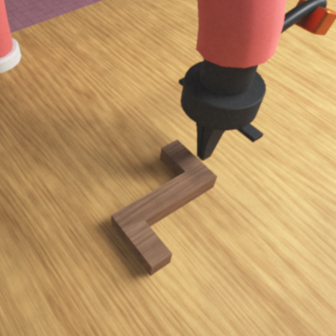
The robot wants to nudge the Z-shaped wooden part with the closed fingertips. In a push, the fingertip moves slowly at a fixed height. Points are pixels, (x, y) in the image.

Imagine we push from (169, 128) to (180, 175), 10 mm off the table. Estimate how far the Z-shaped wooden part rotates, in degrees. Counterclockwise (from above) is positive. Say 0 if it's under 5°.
-14
